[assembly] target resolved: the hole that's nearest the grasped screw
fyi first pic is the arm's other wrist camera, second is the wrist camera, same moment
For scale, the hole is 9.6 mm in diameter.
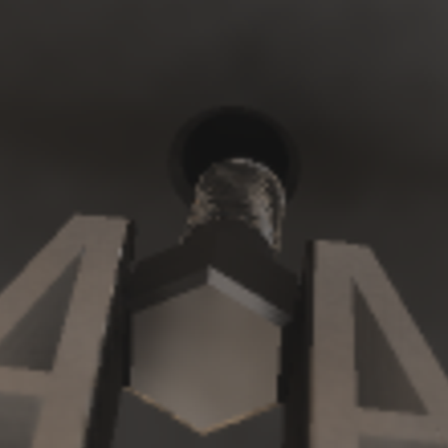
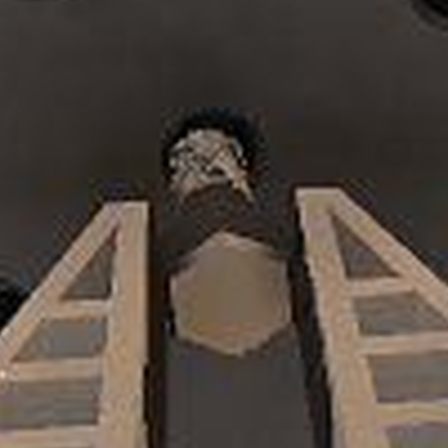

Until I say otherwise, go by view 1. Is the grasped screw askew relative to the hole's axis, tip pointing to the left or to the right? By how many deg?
right, 1 degree
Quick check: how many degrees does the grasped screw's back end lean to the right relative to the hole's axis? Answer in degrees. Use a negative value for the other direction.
-1
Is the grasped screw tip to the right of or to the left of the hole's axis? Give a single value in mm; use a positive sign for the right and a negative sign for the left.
1.1
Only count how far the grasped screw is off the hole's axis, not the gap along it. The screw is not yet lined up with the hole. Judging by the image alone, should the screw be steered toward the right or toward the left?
Toward the left
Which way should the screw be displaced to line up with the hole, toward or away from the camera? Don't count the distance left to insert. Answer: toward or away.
toward
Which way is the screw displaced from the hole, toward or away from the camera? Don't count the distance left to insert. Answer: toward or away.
away
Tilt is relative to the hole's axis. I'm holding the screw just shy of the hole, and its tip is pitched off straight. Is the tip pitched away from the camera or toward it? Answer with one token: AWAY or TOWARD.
AWAY
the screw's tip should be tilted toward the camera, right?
yes
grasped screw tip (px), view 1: (240, 197)
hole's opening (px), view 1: (233, 166)
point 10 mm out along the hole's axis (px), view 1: (222, 219)
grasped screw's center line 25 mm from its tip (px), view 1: (209, 338)
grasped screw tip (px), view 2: (206, 159)
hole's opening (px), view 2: (214, 157)
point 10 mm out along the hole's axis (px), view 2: (221, 199)
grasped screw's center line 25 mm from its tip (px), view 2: (228, 283)
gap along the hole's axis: 3.1 mm
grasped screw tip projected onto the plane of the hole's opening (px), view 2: (204, 147)
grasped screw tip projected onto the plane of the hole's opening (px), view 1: (243, 181)
